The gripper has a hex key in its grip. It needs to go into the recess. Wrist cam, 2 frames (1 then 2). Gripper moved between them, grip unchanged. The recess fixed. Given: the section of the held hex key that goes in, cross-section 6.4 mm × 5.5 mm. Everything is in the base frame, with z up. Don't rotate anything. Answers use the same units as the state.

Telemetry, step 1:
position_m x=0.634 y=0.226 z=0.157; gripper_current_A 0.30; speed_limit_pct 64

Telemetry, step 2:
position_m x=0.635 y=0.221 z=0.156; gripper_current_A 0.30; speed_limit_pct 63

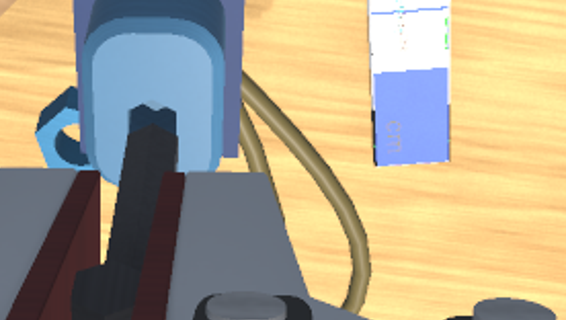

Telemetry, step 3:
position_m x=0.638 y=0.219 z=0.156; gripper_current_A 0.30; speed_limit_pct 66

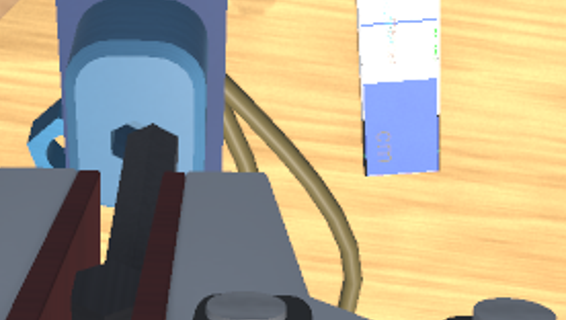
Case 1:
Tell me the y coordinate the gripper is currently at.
0.219 m

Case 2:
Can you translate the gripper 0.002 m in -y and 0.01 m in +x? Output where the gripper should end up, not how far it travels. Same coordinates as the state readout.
x=0.648 y=0.217 z=0.156

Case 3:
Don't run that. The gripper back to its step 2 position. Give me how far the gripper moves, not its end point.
x=-0.003 y=0.002 z=0.000
